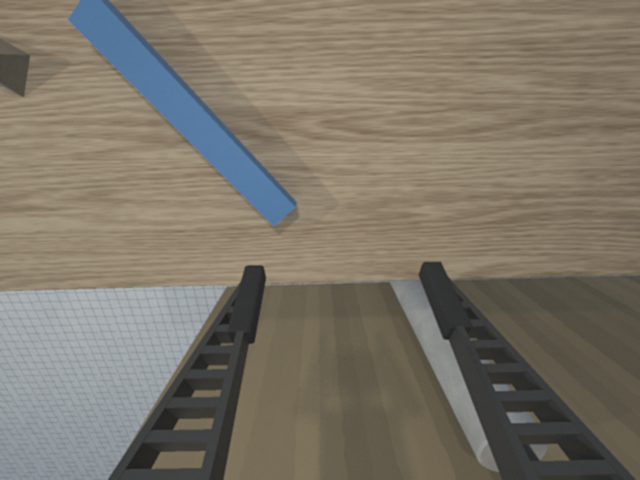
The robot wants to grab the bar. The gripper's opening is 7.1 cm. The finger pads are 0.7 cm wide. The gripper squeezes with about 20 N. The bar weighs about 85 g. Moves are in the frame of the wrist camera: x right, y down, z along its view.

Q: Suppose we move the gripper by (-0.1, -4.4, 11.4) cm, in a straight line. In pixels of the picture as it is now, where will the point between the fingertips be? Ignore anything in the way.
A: (330, 205)

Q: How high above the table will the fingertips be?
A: 0.6 cm

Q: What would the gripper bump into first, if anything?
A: The bar

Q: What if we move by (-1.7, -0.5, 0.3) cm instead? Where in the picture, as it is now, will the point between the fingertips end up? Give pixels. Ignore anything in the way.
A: (306, 258)

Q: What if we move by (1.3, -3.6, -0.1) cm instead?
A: (370, 191)

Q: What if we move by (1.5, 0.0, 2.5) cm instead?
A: (366, 264)

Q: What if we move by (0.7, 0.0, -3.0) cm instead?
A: (371, 279)

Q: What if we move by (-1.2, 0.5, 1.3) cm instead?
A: (317, 277)

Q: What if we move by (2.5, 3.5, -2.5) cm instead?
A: (417, 373)

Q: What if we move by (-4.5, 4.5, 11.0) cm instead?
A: (280, 307)

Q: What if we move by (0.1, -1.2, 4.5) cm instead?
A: (338, 242)
